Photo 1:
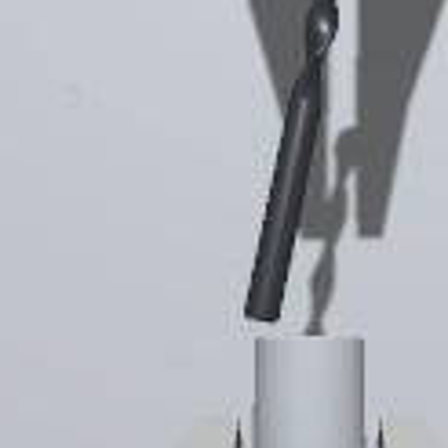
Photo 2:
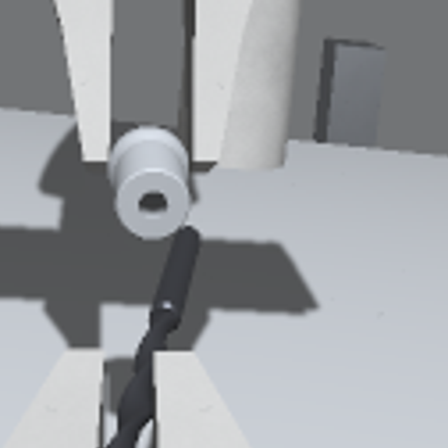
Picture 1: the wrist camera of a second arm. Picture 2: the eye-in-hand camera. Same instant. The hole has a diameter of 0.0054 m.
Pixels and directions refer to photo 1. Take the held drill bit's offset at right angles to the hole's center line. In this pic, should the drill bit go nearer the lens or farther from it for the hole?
Nearer

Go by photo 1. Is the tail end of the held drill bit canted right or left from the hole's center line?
right

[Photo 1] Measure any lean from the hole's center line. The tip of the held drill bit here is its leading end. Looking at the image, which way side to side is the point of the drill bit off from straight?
Left

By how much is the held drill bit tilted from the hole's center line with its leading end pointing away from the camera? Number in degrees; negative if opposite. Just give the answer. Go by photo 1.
1
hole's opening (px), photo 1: [309, 336]
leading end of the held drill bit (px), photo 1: [260, 321]
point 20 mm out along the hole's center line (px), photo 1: [308, 180]
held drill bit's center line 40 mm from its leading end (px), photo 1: [318, 41]
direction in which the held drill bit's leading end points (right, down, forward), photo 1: [-0.20, 0.95, -0.23]
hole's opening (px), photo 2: [153, 205]
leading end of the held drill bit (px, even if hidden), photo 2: [188, 237]
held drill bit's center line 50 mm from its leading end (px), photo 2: [143, 390]
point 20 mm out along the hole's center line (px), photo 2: [158, 251]
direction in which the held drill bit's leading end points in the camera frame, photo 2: [0.15, -0.18, 0.97]
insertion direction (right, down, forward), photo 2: [-0.05, -0.19, 0.98]
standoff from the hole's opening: 2 mm
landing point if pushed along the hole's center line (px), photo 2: [187, 233]
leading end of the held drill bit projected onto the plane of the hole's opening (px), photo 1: [260, 336]

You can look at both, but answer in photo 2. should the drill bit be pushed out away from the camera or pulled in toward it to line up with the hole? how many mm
pulled in toward the camera, 6 mm

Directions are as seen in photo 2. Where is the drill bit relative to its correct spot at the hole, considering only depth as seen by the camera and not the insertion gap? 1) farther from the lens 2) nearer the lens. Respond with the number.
1

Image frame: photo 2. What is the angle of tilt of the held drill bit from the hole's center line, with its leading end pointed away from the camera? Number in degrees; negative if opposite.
2
